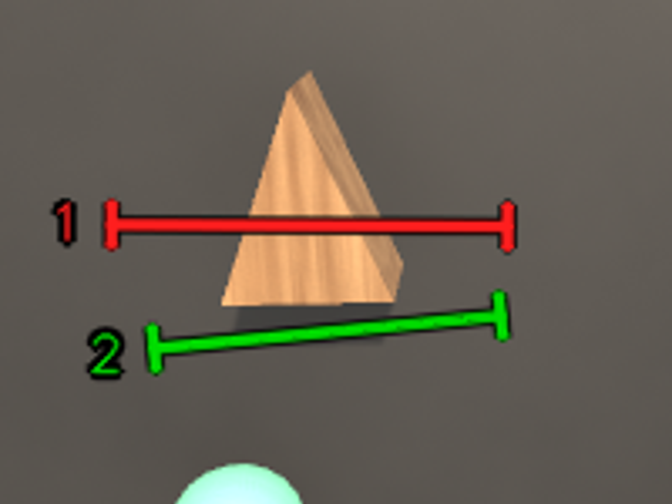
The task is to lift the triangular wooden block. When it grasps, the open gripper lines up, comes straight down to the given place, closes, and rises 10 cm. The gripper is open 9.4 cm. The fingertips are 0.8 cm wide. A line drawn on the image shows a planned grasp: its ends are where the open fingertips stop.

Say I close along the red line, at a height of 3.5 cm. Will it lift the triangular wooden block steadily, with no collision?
No.
